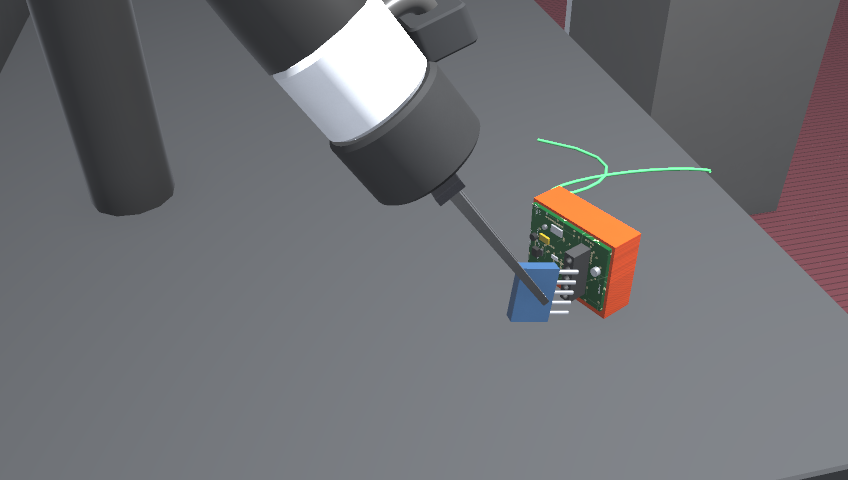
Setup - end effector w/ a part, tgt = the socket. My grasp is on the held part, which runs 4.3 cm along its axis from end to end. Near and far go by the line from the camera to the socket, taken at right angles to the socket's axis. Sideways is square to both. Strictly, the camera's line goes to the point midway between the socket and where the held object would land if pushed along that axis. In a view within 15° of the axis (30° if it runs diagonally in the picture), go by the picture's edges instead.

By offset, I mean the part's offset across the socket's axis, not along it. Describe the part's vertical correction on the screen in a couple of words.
Move it up
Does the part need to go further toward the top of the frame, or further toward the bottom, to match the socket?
Further toward the top
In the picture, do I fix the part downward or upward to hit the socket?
Fix it upward in the picture.
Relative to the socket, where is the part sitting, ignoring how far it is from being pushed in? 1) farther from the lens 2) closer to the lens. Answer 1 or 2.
2
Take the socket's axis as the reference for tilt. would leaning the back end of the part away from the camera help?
no
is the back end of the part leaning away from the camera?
yes
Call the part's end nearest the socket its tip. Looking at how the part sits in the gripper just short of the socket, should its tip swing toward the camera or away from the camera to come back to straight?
Its tip should swing 7° away from the camera.
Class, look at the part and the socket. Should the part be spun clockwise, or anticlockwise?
clockwise
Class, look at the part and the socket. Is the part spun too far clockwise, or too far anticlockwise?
anticlockwise
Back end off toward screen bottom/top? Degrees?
Toward screen top, 27°
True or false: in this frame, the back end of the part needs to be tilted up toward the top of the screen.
False
